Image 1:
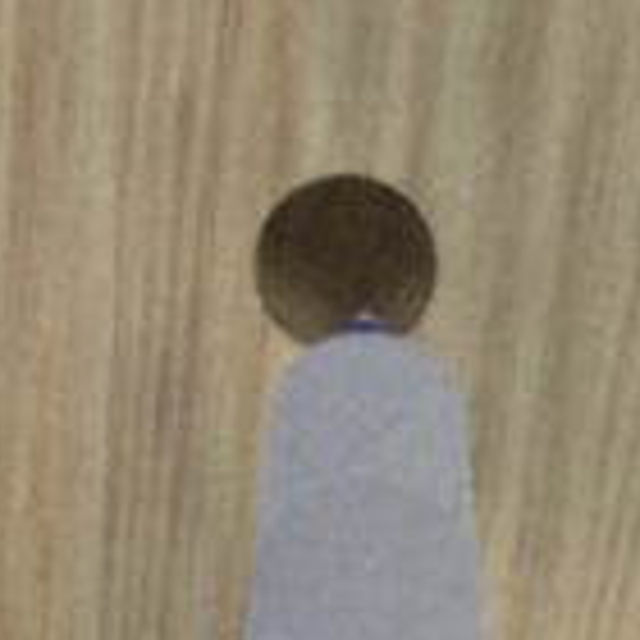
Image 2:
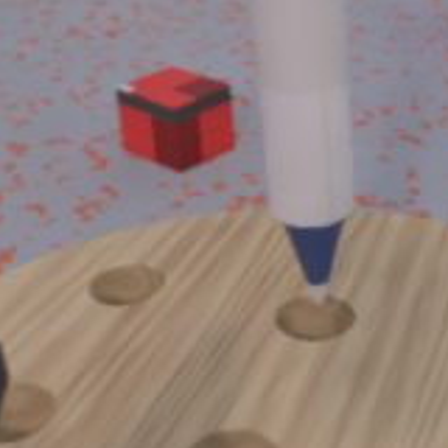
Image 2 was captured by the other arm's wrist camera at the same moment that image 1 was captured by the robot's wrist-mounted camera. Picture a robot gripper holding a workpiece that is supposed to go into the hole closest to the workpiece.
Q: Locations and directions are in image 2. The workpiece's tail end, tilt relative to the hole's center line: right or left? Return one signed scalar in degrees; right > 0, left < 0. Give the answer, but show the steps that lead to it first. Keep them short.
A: Leading end at [319, 301]
50 mm back along its center line: [301, 50]
If it were straight, that would be at [309, 44]
The difference has a component of 7.8 px left
At about 6.2 px/mm, that's 7.8 / 6.2 = 1.3 mm
Its tail end leans asin(1.3 / 50) = 1° that way, so its leading end points right
Answer: -1
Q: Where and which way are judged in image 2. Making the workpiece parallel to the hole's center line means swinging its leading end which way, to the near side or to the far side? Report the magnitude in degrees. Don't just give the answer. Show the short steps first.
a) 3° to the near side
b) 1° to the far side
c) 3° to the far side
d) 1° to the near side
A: If it were straight, the workpiece would be seen about 56° from end-on
It's seen about 53° from end-on
Its tail end leans 56 - 53 = 3° to the near side, so its leading end points to the far side
Answer: a
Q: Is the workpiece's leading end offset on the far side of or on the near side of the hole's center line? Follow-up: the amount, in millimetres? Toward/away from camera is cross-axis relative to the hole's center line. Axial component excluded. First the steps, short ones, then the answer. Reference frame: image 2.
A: Image 2: leading end at [319, 301], hole at [315, 316]
Image 1: leading end at [365, 321], hole at [345, 267]
Let g be the gap along the axis, d the offset away from image 2's camera, and s the offset to the right in image 2
s ≈ 0.9 mm
In image 2 it looks 2.7 mm out along the axis: 0.82 g + 0.57 d = 2.7
In image 1 it looks 4.2 mm out along the axis: 0.28 g - 0.94 d - 0.2 s = 4.2
Solving: g = 5.4 mm, d = -3.0 mm
Answer: 3.0 mm to the near side
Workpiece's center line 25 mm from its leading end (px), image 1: [365, 450]
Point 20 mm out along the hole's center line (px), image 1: [347, 345]
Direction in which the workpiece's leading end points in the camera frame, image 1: [0.00, -0.57, 0.82]
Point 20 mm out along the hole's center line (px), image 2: [311, 224]
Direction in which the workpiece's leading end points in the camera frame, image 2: [0.06, 0.88, 0.47]
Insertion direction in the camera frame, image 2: [0.04, 0.91, 0.42]
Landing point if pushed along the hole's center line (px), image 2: [320, 326]
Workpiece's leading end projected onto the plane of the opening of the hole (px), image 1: [364, 300]
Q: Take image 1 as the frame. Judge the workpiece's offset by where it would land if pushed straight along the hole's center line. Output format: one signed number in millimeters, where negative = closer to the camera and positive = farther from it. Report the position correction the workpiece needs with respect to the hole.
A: -2.8
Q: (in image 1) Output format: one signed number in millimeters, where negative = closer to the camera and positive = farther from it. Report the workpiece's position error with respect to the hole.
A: 2.8
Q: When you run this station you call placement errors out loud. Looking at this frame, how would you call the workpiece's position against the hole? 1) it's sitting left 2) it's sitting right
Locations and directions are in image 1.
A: 2
